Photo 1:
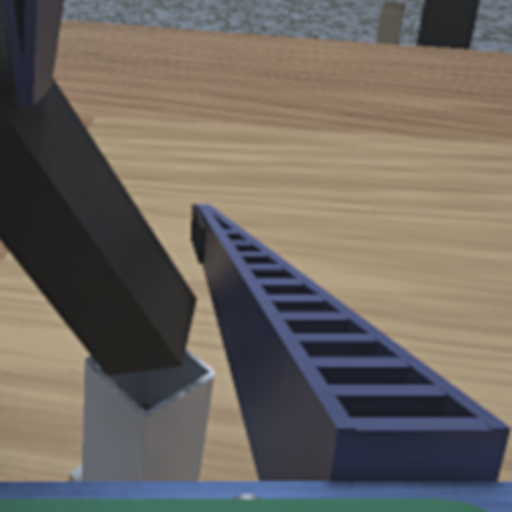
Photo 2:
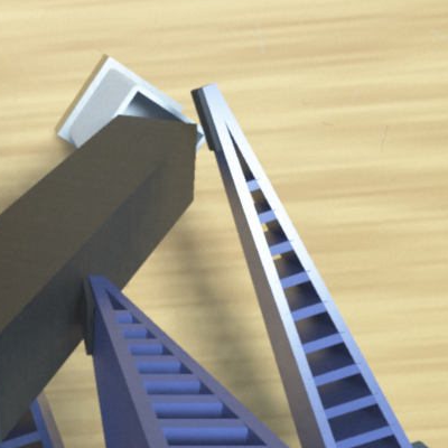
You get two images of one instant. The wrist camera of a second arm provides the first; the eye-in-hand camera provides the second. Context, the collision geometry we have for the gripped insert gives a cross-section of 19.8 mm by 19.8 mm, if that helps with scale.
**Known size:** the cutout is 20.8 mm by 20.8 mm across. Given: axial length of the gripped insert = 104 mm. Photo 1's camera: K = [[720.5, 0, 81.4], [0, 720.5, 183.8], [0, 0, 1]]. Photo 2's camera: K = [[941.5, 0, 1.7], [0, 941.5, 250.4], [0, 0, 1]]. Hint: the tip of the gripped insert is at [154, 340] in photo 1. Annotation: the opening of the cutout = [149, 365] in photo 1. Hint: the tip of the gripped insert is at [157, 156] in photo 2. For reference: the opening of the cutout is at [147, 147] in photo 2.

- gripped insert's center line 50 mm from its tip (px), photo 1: [41, 181]
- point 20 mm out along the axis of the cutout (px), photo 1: [154, 300]
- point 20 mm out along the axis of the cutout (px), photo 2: [163, 162]
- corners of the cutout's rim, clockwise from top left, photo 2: [137, 90], [204, 134], [156, 202], [90, 159]
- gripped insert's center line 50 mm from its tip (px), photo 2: [75, 240]
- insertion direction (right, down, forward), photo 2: [-0.04, -0.29, 0.96]
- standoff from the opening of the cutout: 0.9 cm
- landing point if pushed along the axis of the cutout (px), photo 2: [150, 149]
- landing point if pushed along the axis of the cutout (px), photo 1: [152, 367]
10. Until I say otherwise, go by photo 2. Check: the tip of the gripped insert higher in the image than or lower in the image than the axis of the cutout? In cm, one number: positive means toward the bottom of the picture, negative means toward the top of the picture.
+0.1
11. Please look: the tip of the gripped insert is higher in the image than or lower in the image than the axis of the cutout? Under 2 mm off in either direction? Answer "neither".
neither
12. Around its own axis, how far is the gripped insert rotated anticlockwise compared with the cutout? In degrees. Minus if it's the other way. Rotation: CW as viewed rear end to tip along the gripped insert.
+33.2
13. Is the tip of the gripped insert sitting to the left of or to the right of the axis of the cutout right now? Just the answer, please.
right
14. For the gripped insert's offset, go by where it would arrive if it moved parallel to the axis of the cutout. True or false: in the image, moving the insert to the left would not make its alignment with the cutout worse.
True
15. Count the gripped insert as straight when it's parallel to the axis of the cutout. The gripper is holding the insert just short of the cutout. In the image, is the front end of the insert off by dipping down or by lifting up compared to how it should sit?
up
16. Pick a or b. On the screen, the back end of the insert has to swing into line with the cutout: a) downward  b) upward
b
